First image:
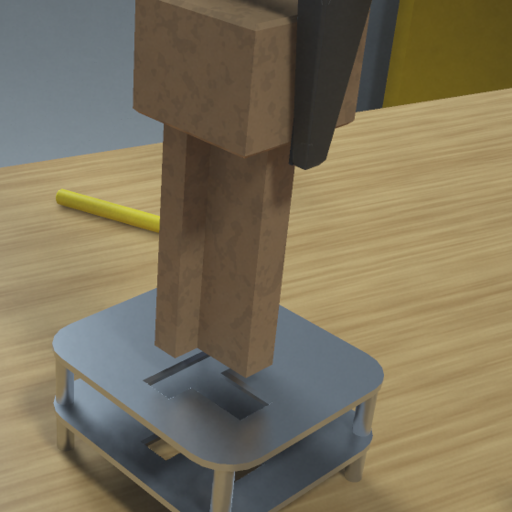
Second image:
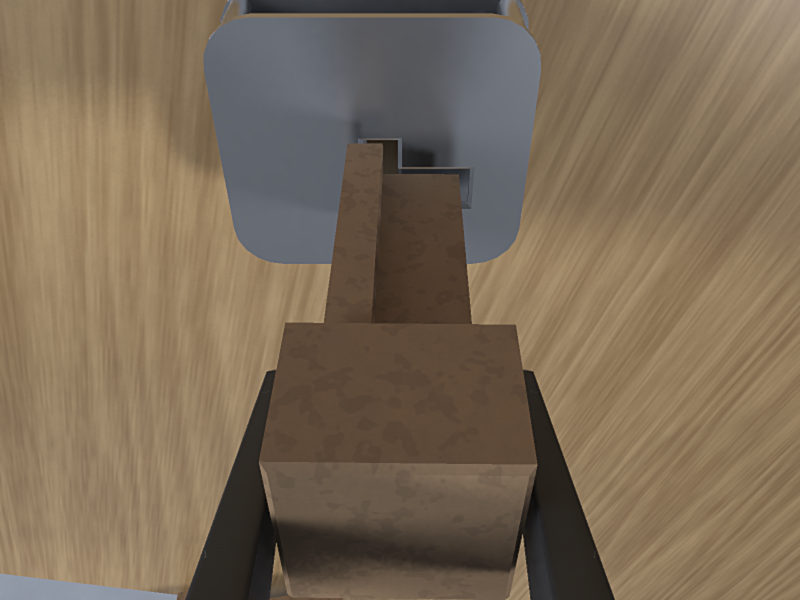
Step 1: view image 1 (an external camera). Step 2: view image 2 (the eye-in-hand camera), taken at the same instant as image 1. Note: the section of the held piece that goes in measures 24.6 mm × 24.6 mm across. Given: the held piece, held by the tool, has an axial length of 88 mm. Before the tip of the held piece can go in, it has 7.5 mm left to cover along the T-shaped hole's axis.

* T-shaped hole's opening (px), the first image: [218, 385]
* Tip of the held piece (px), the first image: [223, 349]
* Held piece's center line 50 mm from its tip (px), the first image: [239, 164]
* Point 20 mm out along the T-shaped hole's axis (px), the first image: [224, 317]
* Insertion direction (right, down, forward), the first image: [-0.04, 0.85, 0.53]
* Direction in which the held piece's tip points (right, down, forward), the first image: [-0.04, 0.86, 0.51]
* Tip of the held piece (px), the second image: [403, 191]
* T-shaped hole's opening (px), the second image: [416, 188]
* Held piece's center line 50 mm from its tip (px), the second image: [401, 348]
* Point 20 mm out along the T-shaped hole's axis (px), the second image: [417, 239]
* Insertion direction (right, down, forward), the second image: [0.00, -0.67, 0.74]
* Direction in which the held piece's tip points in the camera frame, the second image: [0.01, -0.67, 0.75]
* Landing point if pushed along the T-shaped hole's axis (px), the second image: [403, 173]
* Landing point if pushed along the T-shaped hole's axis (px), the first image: [221, 373]
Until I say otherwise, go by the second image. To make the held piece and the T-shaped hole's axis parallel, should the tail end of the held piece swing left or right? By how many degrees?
Right, 0.7°
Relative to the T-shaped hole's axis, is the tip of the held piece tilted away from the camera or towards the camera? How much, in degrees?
Away, 0.6°
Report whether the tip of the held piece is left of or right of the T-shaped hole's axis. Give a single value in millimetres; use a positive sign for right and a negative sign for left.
-3.0
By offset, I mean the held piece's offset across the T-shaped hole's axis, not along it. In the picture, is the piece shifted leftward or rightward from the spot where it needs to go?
It's shifted leftward.
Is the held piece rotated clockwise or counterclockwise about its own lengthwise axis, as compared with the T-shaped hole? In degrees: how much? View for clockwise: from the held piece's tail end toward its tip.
0.0°
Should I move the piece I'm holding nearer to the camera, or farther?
I should move it farther.
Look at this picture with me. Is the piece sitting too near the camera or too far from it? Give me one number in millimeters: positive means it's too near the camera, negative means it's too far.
+4.2 mm
